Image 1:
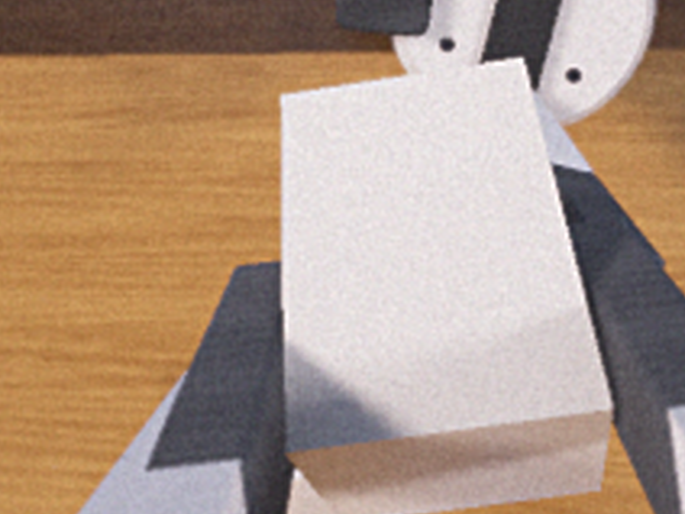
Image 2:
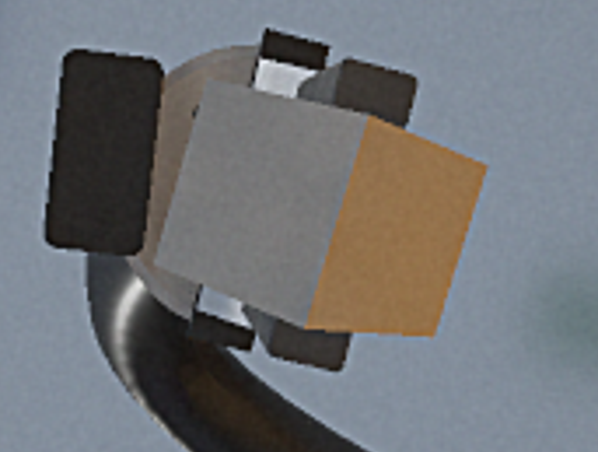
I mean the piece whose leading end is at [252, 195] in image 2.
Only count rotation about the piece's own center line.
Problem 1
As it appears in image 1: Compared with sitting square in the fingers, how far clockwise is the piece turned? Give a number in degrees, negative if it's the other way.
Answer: -3
